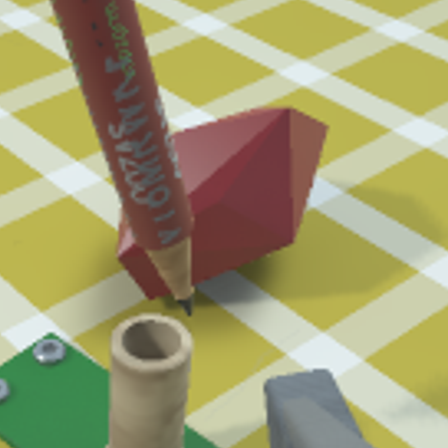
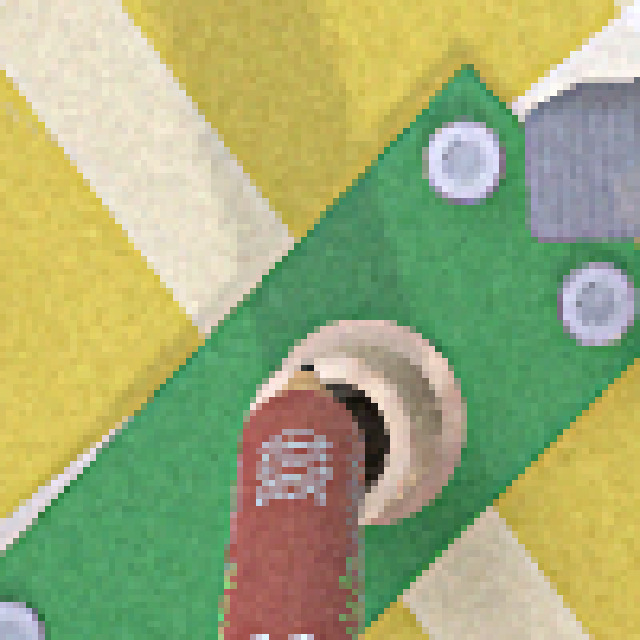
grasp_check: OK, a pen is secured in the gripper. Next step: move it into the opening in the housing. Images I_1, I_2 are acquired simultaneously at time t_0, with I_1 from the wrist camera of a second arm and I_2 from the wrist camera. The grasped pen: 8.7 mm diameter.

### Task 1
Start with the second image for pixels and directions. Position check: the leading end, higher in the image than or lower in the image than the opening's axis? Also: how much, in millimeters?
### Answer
higher, 5.6 mm
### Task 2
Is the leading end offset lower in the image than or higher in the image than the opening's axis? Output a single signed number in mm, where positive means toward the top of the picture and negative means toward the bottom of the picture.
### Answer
5.6
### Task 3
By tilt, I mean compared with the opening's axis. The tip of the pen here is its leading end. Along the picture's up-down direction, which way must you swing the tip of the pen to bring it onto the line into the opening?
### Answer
Downward
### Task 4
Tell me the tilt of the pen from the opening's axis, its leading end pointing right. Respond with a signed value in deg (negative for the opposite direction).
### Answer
-4
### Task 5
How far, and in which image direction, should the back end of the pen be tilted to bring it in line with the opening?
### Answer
4° to the left
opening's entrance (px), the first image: (151, 340)
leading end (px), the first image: (189, 313)
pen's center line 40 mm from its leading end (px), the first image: (118, 86)
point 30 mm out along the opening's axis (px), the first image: (161, 170)
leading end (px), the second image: (306, 367)
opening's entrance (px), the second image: (327, 443)
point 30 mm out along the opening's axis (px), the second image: (283, 468)
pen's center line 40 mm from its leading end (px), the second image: (293, 574)
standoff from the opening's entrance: 4.4 mm
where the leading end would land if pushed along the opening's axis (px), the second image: (313, 365)
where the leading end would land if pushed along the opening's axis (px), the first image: (187, 335)
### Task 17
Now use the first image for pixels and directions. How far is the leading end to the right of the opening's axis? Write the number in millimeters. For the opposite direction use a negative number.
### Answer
5.5
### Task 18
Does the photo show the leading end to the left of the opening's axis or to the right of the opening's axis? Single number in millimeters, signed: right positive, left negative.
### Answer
5.5
